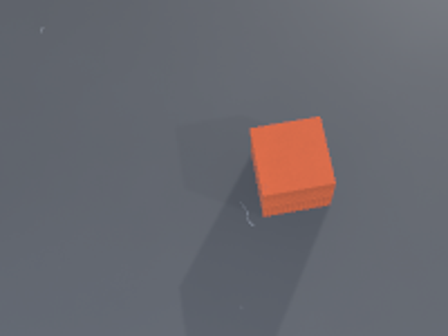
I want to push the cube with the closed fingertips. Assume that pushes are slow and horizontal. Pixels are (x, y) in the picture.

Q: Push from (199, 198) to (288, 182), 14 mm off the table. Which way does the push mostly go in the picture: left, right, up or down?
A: right

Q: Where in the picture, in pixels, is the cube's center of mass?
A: (291, 167)

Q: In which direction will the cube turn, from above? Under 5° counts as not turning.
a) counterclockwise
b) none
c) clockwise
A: a
